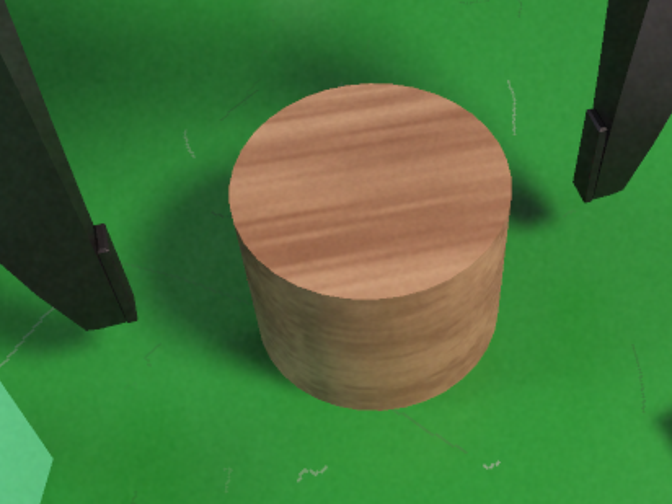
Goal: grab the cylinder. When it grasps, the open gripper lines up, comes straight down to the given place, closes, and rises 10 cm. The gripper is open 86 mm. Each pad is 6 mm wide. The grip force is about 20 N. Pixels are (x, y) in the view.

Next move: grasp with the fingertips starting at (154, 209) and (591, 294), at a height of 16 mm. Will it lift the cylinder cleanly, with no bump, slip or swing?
Yes.
